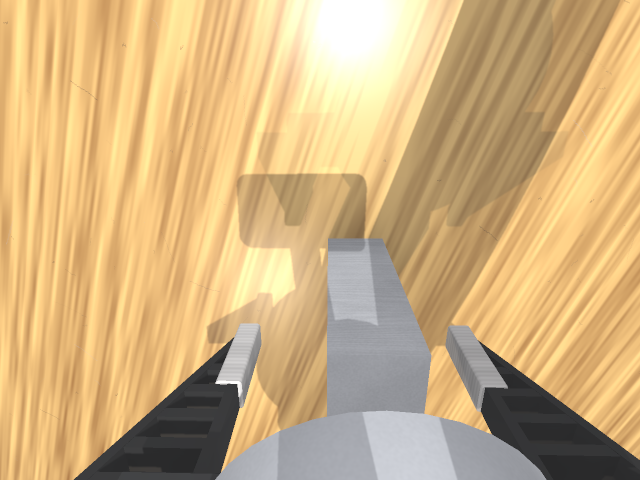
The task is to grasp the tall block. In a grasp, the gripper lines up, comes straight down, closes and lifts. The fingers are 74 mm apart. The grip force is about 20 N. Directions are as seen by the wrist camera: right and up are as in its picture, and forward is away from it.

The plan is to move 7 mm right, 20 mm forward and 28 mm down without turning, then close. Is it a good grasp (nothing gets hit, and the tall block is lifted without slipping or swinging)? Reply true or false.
false

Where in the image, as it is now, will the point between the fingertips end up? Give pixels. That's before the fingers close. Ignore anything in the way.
(364, 384)

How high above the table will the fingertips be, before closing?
53 mm

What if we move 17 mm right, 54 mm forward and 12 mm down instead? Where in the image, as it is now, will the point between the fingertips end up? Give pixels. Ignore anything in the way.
(374, 330)

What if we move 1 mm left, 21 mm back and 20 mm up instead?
(355, 294)

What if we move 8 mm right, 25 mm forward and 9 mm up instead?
(365, 301)

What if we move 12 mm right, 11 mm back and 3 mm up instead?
(388, 334)

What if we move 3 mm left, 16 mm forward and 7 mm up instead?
(341, 310)

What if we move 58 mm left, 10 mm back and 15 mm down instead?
(198, 382)
